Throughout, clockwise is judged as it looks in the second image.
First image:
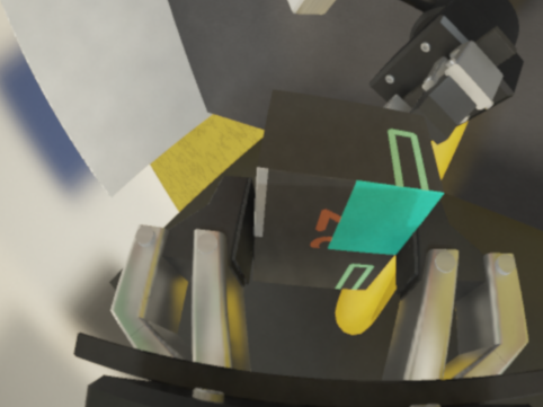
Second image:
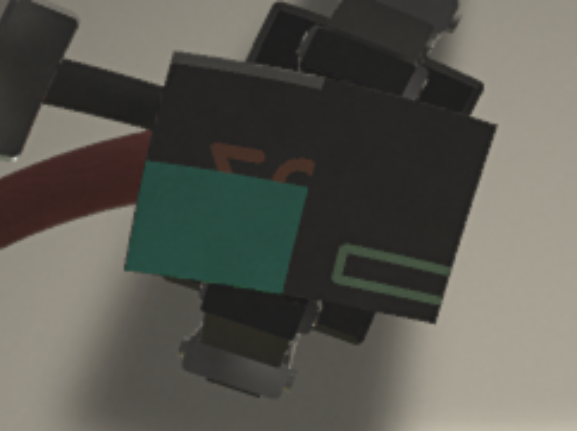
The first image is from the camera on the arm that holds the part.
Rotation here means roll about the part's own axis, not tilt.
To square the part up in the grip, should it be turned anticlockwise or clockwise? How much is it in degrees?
8 degrees clockwise

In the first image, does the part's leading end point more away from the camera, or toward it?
away

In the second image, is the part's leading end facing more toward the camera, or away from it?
toward
